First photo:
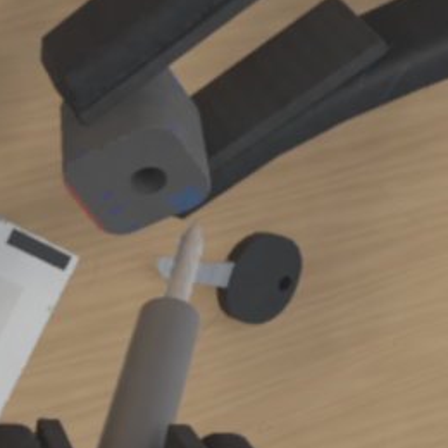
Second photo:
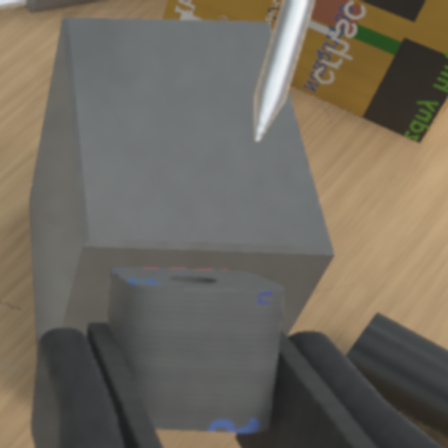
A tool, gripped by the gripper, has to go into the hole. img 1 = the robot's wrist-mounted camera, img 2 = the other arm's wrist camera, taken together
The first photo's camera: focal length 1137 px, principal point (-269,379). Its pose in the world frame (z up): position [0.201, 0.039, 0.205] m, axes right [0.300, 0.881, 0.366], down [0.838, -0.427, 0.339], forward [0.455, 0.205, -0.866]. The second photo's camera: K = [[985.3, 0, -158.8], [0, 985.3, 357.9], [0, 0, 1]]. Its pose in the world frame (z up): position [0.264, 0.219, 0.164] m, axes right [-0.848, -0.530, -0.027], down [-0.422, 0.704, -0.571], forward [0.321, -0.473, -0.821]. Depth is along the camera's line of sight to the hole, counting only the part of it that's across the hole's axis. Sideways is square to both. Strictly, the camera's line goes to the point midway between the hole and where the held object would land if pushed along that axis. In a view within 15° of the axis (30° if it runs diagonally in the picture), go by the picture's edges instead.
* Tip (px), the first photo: (197,221)
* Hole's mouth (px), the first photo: (148,181)
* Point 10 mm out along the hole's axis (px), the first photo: (153,229)
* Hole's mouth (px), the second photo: (192,279)
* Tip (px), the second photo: (256,141)
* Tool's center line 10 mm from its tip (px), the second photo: (284,46)
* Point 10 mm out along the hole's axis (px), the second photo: (201,191)
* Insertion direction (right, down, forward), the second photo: [-0.02, 0.97, 0.22]
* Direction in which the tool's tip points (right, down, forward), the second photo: [-0.26, 0.96, 0.08]
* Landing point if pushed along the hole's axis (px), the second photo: (240,289)
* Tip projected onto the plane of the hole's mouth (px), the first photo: (185,144)
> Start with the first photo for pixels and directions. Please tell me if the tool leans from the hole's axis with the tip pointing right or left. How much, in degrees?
Right, 14°
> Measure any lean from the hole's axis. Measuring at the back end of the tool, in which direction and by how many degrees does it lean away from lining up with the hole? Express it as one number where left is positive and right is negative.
+14°
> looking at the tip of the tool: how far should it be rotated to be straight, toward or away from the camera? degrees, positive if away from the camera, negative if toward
-9°
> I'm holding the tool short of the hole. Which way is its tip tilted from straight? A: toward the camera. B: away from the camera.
B
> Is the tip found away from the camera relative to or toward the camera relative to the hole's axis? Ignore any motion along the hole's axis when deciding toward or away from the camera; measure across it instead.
Toward
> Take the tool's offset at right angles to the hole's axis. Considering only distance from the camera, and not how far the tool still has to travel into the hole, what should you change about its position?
Move it farther from the camera
